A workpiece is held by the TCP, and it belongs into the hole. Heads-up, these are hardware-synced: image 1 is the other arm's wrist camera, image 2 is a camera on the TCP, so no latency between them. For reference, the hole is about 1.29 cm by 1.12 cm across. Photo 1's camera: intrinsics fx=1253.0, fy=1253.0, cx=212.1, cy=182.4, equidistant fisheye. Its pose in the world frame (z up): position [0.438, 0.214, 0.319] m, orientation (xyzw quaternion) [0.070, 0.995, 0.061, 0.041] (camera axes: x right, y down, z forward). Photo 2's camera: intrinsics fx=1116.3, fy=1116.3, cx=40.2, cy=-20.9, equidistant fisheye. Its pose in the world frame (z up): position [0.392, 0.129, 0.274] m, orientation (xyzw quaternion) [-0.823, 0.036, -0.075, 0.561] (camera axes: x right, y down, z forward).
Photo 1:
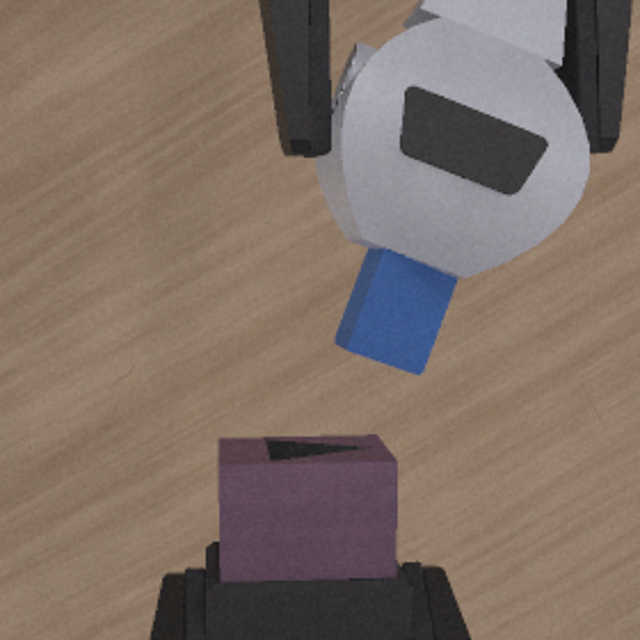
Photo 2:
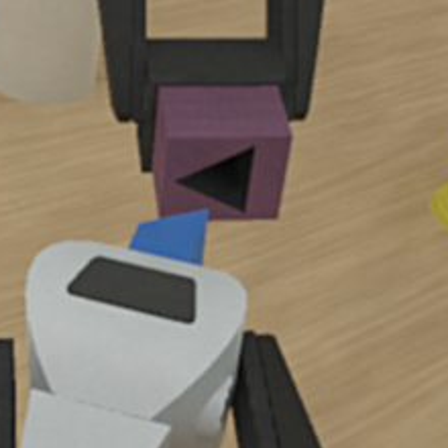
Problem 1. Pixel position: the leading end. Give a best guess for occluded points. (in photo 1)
x=366, y=356

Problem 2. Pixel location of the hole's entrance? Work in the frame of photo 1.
x=303, y=449

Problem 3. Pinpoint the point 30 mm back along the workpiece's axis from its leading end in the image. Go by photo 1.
x=462, y=94

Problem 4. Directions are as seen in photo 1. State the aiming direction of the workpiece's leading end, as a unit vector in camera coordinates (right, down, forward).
[-0.35, 0.93, -0.06]

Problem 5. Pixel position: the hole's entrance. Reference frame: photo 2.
x=224, y=180

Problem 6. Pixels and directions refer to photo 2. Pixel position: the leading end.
x=184, y=231

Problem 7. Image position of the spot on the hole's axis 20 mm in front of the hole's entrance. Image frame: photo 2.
x=245, y=279

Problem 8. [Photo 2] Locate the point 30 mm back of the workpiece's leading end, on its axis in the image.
x=115, y=397

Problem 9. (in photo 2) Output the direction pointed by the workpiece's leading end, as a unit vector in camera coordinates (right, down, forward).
[0.36, -0.49, 0.79]

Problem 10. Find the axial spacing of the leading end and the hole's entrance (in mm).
9.7 mm

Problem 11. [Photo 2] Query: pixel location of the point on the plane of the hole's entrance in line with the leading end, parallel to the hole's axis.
x=176, y=185

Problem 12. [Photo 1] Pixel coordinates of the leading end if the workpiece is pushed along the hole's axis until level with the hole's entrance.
x=366, y=446

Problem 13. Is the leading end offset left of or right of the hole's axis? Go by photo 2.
left

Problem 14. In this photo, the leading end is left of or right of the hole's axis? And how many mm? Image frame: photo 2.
left, 6.9 mm

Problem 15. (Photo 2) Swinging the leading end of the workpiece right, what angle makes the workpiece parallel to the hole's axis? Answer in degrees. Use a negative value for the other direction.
-21

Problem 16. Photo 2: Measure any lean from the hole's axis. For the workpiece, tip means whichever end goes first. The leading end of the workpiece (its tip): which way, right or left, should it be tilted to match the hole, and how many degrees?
Left, 21°

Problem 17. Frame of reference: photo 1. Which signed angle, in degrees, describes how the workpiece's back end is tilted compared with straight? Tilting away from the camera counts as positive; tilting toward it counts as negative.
+4°

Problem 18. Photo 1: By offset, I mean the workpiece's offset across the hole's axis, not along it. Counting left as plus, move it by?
6.8 mm
